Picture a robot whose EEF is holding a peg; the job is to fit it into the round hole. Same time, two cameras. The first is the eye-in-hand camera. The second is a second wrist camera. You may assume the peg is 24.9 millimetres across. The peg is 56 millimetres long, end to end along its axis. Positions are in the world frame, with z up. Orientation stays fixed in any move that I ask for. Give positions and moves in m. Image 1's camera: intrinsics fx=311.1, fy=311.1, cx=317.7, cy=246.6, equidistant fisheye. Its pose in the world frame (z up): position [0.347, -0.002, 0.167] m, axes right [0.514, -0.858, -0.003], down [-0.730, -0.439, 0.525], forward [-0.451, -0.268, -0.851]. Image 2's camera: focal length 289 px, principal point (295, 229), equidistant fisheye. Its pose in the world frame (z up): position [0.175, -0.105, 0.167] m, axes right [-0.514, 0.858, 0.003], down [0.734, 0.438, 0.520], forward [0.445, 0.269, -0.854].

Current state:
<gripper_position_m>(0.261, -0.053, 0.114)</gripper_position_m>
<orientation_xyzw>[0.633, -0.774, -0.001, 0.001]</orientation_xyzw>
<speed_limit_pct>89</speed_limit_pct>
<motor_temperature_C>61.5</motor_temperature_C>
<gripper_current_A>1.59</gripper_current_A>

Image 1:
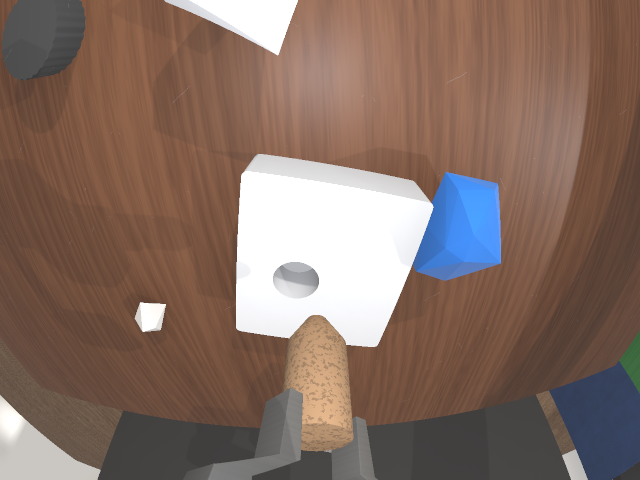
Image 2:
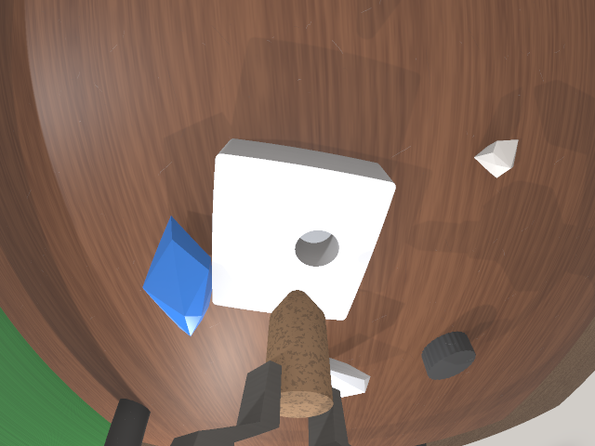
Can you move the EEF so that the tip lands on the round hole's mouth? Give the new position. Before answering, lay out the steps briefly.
Now at (0.261, -0.053, 0.114)
Move by (-0.009, 0.008, -0.035)
x: 0.261 - 0.009 = 0.252
y: -0.053 + 0.008 = -0.045
z: 0.114 - 0.035 = 0.079
Final answer: (0.252, -0.045, 0.079)

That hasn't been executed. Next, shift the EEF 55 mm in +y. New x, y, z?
(0.261, 0.002, 0.114)
